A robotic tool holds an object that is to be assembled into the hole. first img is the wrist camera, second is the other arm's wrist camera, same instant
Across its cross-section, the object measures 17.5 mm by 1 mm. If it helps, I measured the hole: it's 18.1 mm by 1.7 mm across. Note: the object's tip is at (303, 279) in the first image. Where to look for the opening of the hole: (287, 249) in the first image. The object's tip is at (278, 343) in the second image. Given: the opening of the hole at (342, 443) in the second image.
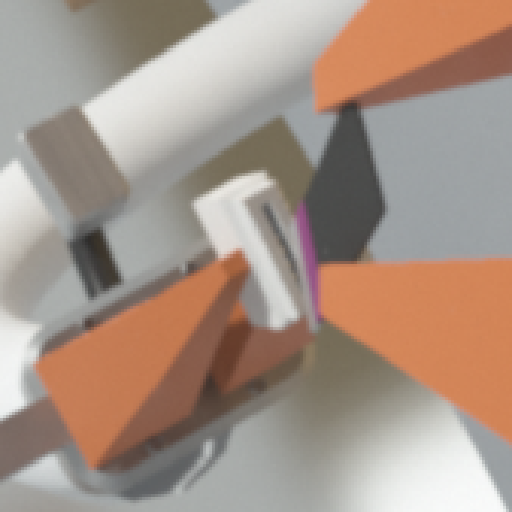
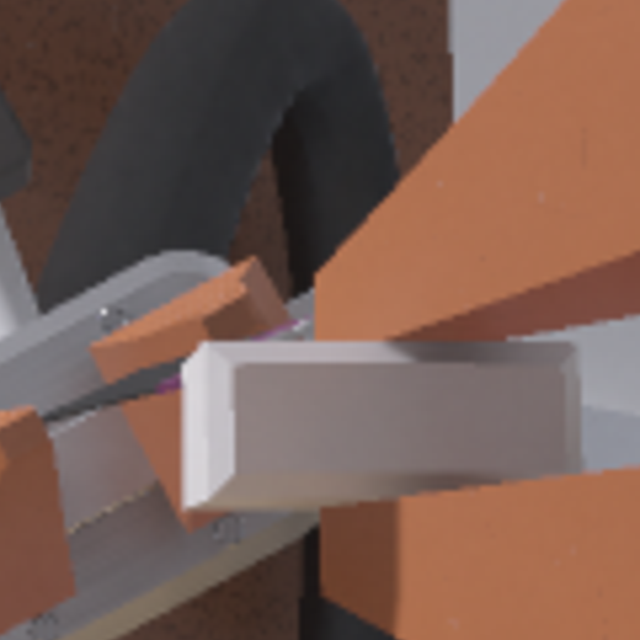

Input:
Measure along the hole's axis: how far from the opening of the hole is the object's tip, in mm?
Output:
32.0 mm

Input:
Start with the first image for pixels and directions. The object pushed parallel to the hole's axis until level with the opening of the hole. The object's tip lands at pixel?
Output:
(233, 279)

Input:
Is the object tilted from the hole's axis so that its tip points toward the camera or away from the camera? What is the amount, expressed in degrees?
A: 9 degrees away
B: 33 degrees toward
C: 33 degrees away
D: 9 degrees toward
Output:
A

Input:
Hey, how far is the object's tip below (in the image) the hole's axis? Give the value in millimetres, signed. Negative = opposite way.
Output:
+5.0

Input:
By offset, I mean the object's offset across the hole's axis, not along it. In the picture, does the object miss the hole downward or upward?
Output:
It misses downward in the picture.

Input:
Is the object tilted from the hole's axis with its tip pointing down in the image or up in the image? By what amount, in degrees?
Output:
24 degrees down

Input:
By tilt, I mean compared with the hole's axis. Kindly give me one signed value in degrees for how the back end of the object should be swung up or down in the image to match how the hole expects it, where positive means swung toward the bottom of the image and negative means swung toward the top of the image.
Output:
+24°

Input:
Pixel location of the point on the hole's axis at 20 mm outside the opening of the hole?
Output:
(332, 247)

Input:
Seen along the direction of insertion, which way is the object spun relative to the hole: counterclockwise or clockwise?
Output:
It's spun clockwise.

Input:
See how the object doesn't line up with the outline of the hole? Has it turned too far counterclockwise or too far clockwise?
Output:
clockwise

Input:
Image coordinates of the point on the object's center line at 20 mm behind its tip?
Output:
(332, 221)

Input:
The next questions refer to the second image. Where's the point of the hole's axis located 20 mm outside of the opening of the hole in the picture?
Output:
(304, 459)

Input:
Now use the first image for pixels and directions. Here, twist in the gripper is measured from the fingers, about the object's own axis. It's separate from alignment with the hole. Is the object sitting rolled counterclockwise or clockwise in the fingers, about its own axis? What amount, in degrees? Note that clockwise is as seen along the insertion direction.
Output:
6 degrees counterclockwise

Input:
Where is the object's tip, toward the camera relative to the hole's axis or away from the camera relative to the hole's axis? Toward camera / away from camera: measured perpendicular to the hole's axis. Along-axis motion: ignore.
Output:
Toward

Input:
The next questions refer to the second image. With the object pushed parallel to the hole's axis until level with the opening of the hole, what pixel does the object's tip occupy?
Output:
(334, 295)
